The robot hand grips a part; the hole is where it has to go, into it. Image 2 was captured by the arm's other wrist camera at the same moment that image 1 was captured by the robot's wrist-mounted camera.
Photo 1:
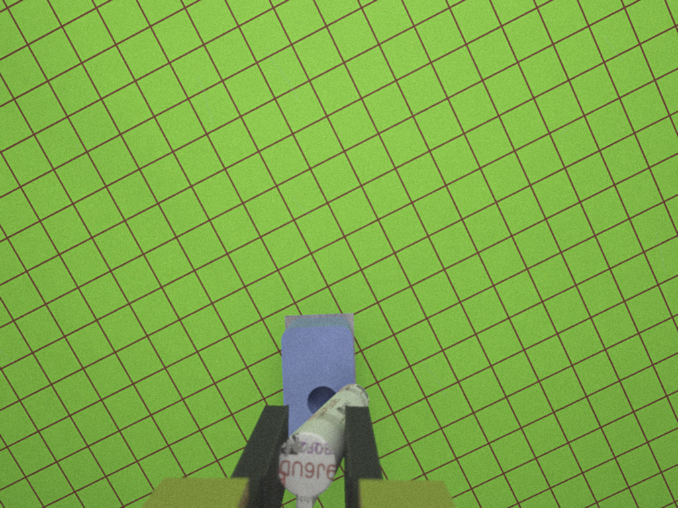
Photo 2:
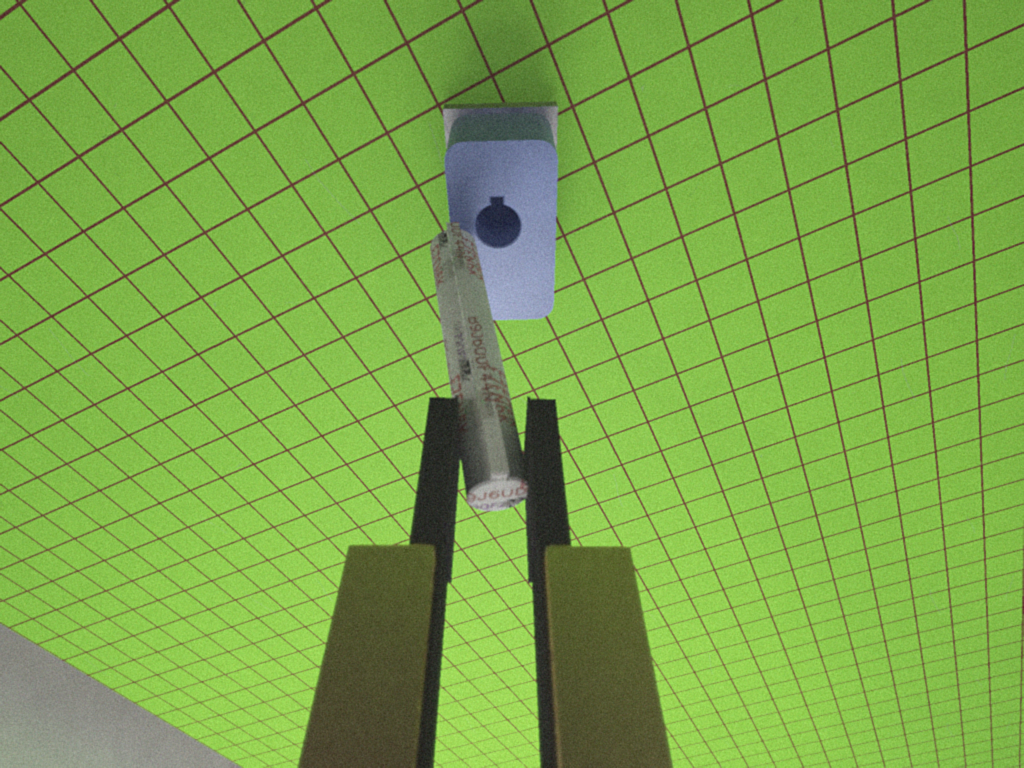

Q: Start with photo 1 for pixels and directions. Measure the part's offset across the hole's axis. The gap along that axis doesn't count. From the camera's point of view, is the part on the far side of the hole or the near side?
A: The near side
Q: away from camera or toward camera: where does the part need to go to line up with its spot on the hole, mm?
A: away from camera, 4 mm
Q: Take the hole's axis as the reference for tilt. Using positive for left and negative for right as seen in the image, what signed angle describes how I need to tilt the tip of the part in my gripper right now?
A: 10°
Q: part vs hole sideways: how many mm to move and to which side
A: 16 mm, left
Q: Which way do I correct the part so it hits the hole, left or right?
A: left
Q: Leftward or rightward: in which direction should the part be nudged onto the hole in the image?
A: Leftward
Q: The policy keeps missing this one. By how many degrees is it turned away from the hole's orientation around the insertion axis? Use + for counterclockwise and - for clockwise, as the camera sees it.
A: -3°
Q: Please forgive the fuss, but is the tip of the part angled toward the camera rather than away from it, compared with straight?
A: No
